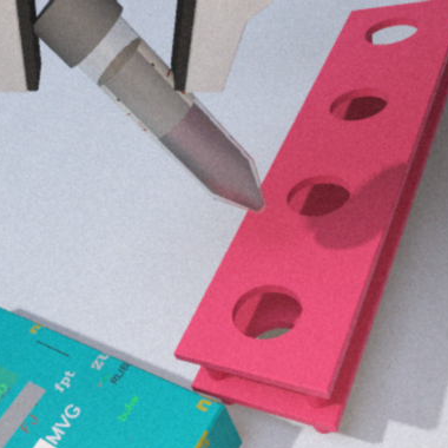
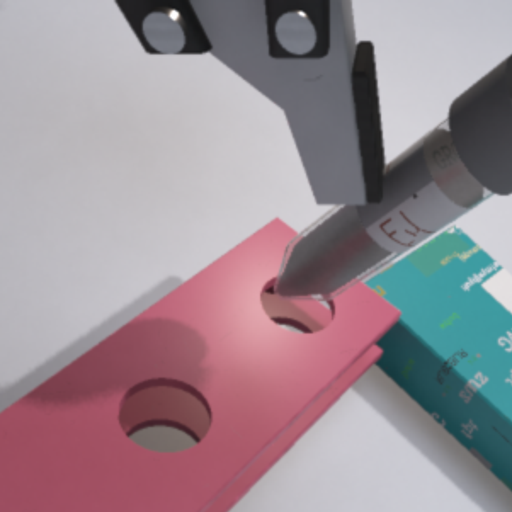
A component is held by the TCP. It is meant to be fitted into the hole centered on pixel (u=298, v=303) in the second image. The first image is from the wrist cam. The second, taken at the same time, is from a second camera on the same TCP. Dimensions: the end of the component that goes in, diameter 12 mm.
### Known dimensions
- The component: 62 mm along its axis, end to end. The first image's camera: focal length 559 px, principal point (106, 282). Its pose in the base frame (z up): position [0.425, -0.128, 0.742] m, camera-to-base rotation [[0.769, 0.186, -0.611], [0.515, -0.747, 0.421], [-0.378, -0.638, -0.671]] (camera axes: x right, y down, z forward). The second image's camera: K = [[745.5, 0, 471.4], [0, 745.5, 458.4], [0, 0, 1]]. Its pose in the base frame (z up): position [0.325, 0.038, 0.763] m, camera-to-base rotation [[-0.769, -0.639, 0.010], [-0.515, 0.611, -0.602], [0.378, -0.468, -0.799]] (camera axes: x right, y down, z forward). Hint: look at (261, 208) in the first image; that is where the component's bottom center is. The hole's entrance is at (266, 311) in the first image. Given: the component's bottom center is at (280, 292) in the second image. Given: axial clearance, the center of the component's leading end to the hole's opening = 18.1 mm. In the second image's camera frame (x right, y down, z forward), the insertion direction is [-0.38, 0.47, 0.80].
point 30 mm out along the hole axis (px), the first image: (237, 218)
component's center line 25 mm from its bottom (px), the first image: (188, 133)
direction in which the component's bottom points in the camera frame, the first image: [0.71, 0.56, 0.41]
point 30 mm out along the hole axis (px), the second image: (330, 198)
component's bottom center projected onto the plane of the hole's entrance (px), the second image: (265, 350)
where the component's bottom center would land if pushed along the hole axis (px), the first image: (275, 262)
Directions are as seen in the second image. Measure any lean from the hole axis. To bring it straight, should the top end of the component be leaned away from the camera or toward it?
Lean it 6 degrees away from the camera.
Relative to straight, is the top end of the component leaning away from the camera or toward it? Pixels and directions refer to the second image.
It leans 6 degrees toward the camera.
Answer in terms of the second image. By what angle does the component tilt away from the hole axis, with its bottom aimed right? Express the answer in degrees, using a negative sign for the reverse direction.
-24
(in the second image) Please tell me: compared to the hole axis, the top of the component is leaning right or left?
right
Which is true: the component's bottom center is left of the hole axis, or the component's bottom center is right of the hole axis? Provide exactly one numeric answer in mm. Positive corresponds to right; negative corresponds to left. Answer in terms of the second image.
-4
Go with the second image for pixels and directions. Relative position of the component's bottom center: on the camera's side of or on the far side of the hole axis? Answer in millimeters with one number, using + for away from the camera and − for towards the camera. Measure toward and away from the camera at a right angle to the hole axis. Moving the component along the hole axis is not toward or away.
-15
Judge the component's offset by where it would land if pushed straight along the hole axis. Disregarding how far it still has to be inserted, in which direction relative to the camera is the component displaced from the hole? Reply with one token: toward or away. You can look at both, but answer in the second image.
toward
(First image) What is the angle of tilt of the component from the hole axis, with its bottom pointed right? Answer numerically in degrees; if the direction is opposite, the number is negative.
24
